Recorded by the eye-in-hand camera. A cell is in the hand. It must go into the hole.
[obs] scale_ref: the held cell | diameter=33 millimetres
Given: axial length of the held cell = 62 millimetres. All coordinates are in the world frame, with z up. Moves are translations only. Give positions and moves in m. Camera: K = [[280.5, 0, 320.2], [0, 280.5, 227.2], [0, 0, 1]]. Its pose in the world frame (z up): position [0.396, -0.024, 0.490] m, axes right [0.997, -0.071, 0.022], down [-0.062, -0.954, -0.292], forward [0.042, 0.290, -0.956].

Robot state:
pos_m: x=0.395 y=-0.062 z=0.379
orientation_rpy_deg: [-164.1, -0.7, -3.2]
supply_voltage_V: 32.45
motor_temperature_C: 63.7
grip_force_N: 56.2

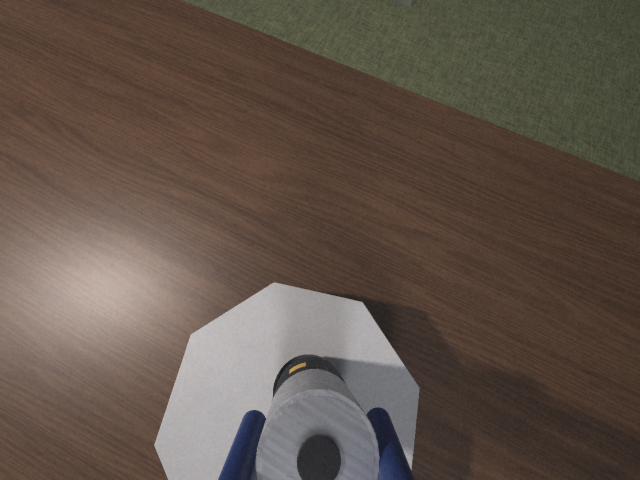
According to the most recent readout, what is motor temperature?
63.7 C
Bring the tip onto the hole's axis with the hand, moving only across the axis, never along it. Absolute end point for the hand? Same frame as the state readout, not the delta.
x=0.394 y=-0.062 z=0.379
